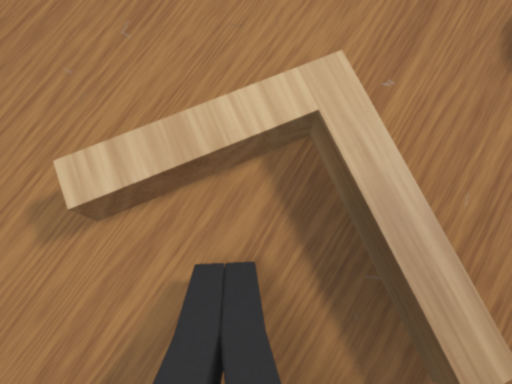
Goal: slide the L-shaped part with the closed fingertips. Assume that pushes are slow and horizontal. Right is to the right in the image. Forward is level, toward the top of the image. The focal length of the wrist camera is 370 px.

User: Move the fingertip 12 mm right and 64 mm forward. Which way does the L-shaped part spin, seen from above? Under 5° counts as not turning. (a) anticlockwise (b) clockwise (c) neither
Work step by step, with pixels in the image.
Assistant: The push goes from [226, 281] to [262, 104].
In the image, it goes mostly up.
The center of mass is at [300, 182]. Projected to the push's height, it's at [298, 186].
The push's line passes left of the center of mass.
Pushing up, left of the center of mass, turns it clockwise.
Answer: b
